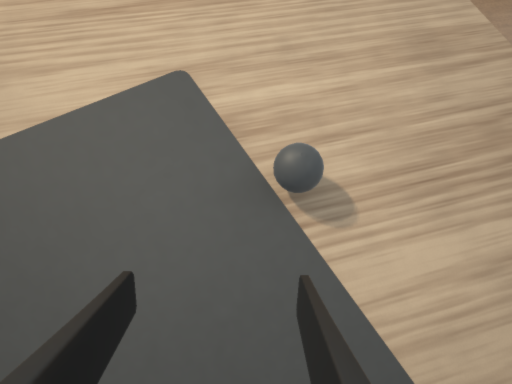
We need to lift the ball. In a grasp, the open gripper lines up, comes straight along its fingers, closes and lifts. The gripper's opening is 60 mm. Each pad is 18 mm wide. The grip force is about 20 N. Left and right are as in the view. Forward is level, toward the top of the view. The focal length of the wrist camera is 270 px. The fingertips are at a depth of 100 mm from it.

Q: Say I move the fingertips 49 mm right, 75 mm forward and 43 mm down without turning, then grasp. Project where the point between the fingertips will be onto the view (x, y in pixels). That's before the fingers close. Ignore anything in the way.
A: (307, 174)

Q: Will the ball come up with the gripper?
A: No
